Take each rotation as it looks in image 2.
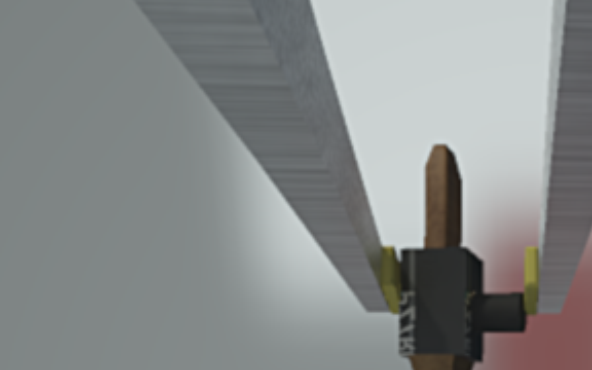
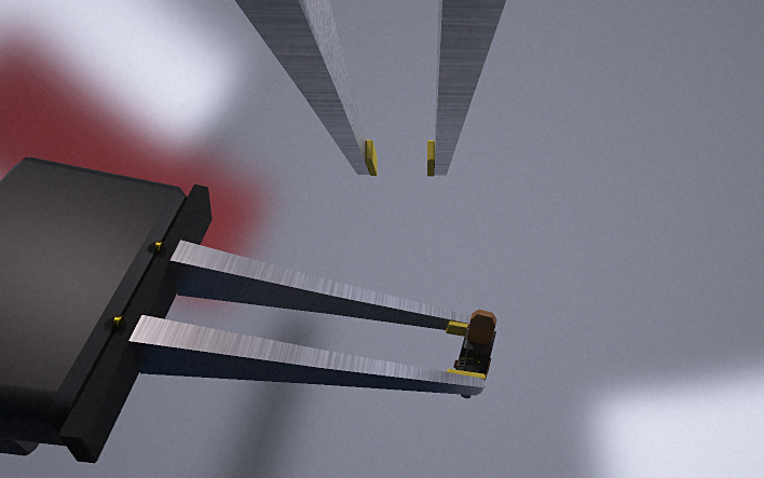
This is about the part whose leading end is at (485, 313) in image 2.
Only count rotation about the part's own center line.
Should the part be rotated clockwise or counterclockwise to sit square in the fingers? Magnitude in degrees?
13° counterclockwise

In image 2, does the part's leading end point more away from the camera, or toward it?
toward
